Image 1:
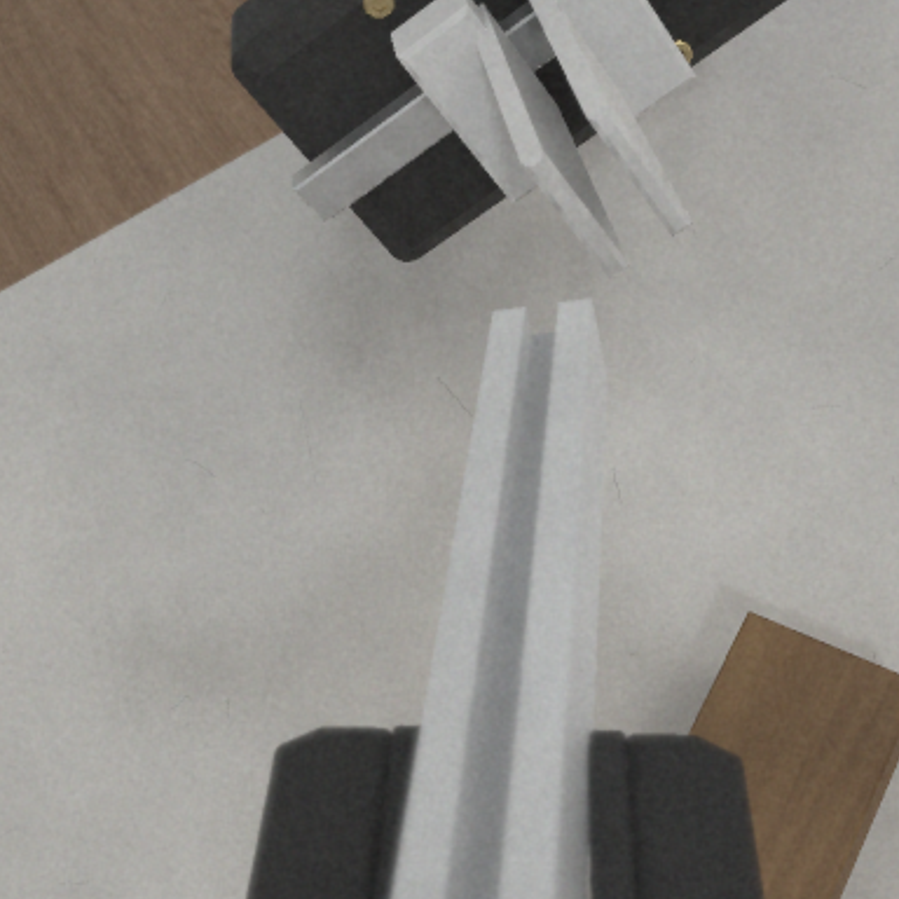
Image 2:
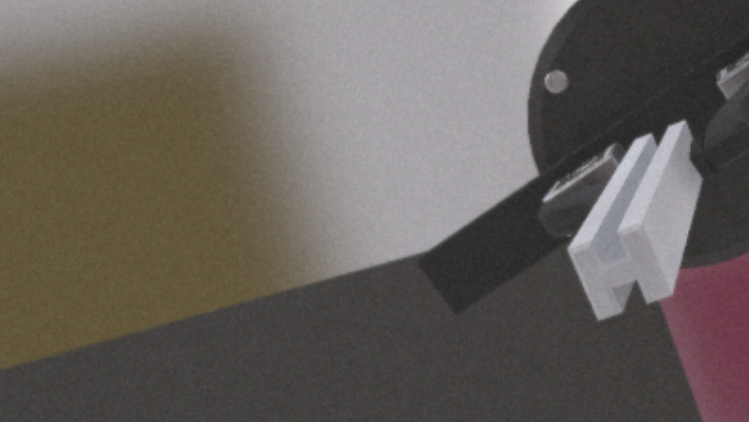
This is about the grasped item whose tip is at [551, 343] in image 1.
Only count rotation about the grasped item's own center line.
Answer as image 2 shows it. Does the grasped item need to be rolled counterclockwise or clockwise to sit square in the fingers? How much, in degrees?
counterclockwise, 12°
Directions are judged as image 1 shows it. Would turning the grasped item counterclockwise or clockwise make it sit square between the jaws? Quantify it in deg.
clockwise, 12°
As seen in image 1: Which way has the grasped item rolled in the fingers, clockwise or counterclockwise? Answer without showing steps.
counterclockwise
